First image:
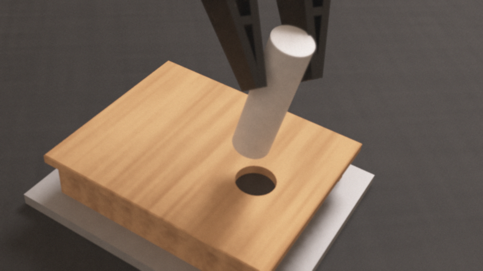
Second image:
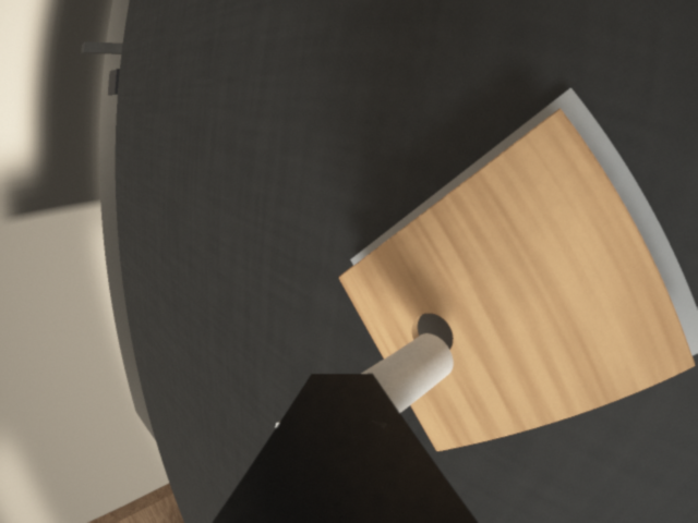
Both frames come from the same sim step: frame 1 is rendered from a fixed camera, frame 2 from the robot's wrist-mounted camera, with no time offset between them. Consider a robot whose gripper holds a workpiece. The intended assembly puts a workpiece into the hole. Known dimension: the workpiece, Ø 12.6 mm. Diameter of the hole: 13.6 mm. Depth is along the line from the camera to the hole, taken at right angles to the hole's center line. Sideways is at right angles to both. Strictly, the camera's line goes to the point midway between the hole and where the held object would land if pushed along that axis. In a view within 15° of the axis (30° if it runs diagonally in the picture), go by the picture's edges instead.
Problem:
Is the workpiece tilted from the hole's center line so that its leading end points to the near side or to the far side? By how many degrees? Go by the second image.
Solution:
Near side, 11.6°

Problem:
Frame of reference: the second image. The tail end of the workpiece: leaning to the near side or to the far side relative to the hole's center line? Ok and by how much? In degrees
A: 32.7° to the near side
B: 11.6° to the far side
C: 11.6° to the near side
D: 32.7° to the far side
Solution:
B

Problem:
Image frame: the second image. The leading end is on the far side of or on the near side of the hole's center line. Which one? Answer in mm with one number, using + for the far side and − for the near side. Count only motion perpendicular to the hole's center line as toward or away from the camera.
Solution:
-4

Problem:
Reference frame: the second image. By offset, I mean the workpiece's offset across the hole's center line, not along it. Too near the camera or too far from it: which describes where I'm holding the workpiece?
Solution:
Too near the camera.

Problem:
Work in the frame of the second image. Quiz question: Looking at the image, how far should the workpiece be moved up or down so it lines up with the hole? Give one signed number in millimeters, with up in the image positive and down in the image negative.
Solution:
+5 mm

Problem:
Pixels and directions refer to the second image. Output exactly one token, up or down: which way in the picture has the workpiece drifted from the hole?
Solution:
down
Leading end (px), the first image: [251, 143]
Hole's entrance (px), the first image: [255, 180]
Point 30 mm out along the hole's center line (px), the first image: [265, 108]
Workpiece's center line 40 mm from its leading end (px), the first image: [289, 49]
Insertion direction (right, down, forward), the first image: [-0.07, 0.75, 0.66]
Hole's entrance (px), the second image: [431, 335]
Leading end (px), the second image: [433, 355]
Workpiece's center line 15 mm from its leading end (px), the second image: [393, 384]
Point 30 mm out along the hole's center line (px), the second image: [369, 382]
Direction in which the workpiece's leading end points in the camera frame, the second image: [0.75, -0.29, 0.59]
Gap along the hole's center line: 11 mm
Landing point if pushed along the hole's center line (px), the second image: [450, 339]
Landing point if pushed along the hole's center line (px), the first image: [248, 167]

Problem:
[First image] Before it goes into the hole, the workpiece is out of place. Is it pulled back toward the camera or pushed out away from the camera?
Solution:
Pushed out

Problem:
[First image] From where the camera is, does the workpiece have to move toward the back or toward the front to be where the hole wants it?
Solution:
front
